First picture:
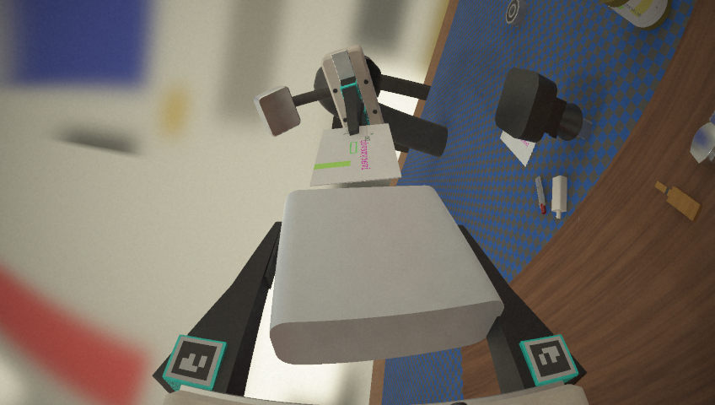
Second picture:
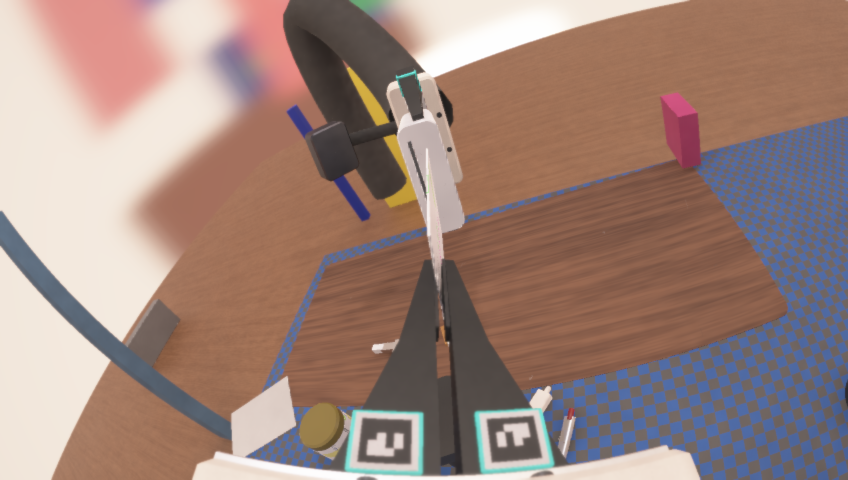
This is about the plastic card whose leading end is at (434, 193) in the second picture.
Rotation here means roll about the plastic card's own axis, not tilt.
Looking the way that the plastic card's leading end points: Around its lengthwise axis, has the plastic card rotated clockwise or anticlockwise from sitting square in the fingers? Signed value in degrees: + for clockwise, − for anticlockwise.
-11
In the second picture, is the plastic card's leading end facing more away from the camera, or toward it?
Away
